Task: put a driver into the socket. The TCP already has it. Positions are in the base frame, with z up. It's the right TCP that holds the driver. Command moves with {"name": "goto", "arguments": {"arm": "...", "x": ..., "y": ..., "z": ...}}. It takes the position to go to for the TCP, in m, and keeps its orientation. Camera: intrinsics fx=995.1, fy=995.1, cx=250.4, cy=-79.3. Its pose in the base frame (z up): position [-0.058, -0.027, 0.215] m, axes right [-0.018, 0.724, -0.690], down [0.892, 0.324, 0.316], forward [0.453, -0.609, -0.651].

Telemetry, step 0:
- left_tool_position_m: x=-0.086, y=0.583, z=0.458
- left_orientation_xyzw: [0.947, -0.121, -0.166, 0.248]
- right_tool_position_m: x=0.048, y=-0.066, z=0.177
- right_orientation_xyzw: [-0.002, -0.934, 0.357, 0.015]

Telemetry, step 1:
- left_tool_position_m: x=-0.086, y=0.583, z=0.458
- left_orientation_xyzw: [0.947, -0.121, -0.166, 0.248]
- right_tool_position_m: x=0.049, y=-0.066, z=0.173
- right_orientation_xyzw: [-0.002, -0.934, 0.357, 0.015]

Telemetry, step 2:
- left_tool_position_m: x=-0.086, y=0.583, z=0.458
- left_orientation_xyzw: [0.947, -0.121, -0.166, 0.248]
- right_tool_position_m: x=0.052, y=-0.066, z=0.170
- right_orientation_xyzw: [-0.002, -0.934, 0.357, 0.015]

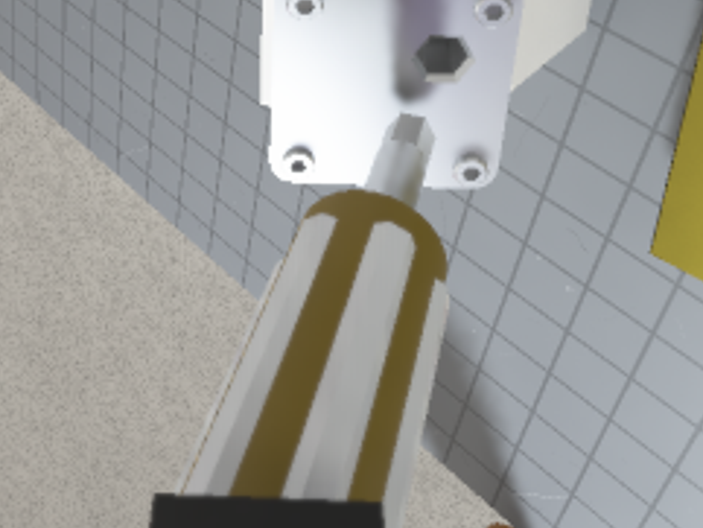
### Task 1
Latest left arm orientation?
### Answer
[0.947, -0.121, -0.166, 0.248]
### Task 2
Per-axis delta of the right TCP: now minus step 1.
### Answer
x=0.003, y=0.000, z=-0.003
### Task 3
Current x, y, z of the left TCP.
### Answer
x=-0.086, y=0.583, z=0.458
